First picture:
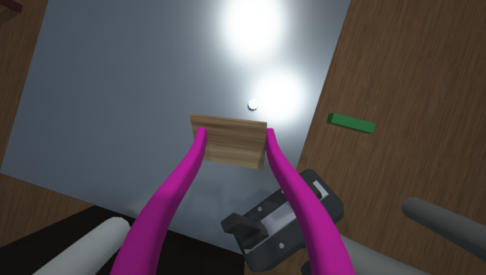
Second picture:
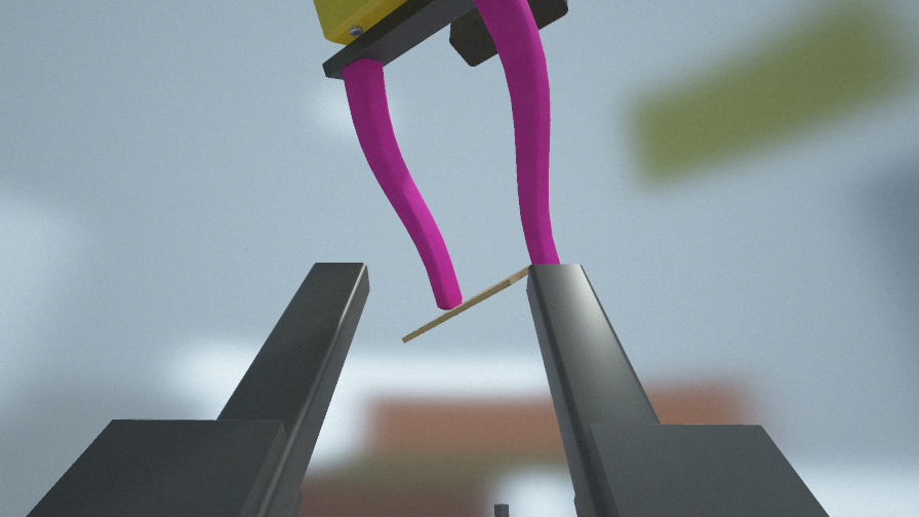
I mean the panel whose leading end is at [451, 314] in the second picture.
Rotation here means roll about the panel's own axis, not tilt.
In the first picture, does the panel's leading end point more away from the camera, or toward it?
Away
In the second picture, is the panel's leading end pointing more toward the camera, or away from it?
Toward
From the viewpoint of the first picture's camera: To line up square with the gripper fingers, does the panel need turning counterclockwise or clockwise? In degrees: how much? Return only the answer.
16 degrees counterclockwise
